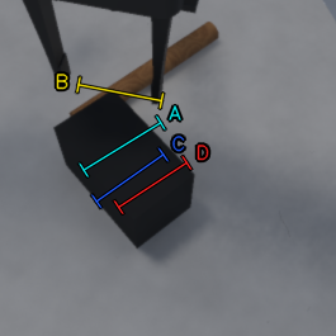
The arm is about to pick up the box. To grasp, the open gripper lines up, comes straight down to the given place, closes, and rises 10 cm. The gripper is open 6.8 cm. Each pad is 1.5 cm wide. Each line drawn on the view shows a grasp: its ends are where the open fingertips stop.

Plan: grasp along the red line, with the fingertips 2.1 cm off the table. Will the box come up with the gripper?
No
